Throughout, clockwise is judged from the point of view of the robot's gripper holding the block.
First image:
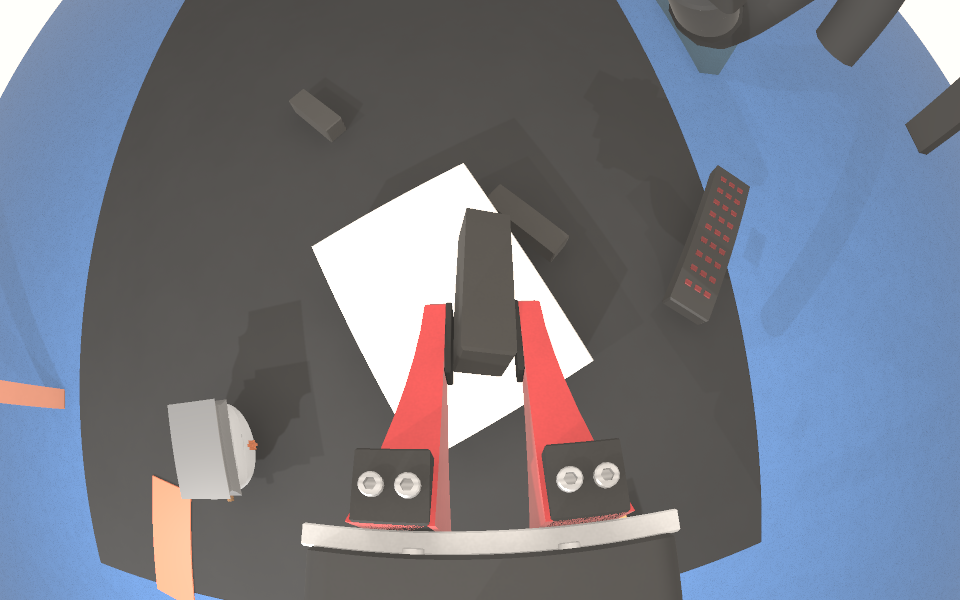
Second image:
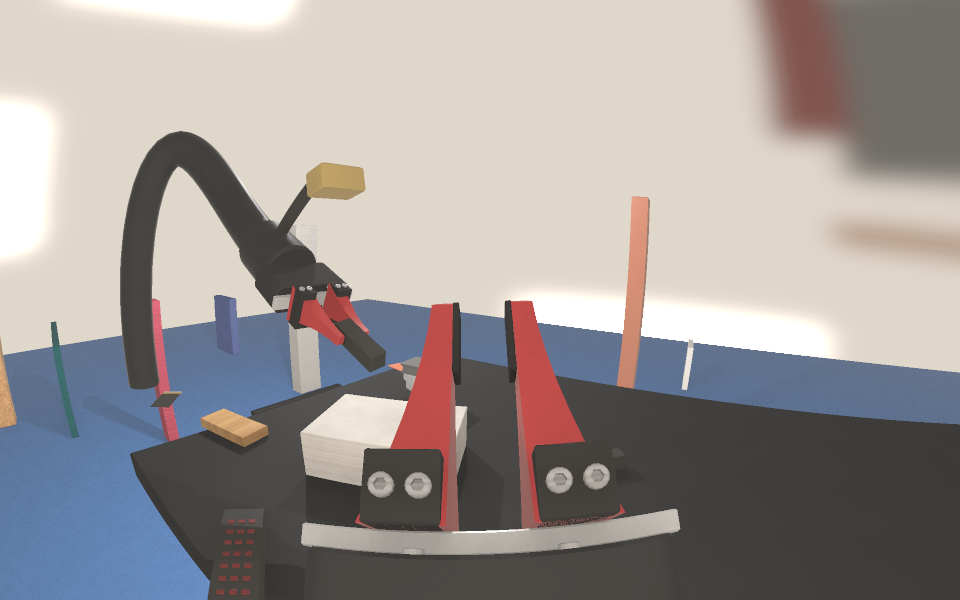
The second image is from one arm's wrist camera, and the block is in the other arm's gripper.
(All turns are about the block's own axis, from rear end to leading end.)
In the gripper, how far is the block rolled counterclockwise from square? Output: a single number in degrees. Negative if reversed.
-14
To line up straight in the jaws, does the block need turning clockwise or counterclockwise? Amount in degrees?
counterclockwise, 14 deg
